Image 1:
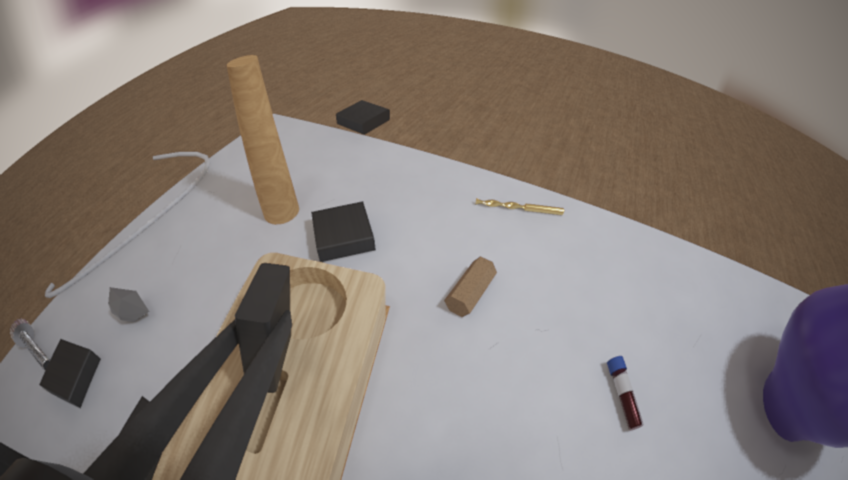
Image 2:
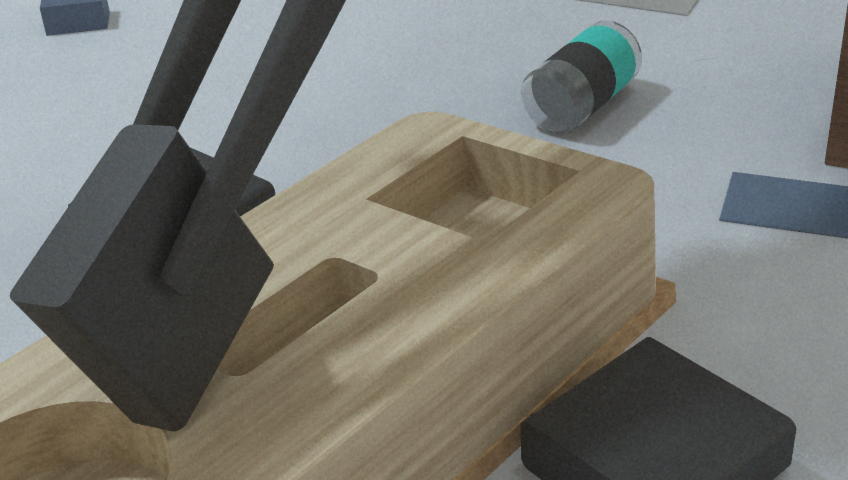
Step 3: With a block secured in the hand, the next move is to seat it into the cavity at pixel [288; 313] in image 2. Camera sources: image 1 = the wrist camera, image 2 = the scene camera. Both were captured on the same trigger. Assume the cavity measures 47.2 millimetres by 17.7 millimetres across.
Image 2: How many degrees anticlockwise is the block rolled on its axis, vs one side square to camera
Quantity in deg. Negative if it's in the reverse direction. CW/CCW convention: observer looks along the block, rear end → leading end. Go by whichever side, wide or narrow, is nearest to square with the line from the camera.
30
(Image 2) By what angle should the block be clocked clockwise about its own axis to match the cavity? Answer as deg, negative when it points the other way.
13
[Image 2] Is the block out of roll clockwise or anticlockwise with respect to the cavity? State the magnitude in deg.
Anticlockwise, 13 degrees
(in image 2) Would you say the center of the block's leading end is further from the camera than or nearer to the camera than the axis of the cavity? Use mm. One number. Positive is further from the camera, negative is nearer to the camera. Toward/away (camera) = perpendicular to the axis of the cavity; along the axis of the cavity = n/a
-14.9
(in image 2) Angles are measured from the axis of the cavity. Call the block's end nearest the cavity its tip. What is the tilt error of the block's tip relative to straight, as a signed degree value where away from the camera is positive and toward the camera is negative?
+11°
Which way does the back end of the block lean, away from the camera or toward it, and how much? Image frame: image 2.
Toward the camera, 11 degrees.
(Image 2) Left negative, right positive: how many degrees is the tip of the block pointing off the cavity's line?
18°
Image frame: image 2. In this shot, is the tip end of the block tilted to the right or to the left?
It's tilted to the right.
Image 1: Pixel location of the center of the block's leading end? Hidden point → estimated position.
[270, 358]
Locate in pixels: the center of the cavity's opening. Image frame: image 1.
[259, 407]
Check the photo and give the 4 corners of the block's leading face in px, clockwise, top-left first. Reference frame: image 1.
[265, 329], [292, 332], [276, 393], [244, 389]
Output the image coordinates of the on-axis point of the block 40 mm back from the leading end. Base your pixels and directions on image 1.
[264, 295]
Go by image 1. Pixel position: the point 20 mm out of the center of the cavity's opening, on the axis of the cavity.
[247, 393]
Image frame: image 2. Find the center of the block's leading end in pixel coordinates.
[203, 338]
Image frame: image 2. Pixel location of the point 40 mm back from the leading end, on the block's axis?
[104, 220]
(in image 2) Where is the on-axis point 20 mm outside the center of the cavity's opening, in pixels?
[273, 240]
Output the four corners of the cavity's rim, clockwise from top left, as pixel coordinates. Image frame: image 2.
[185, 353], [332, 254], [384, 275], [238, 380]
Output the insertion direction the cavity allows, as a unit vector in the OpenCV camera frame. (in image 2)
[0.11, 0.84, 0.53]
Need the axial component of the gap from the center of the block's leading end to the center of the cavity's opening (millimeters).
8.5 mm
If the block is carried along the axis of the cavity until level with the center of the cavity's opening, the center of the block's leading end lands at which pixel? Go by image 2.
[211, 370]
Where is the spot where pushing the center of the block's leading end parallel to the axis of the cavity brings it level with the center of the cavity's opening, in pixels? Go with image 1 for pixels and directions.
[274, 365]
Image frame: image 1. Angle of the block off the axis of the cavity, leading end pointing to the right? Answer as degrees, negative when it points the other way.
-5
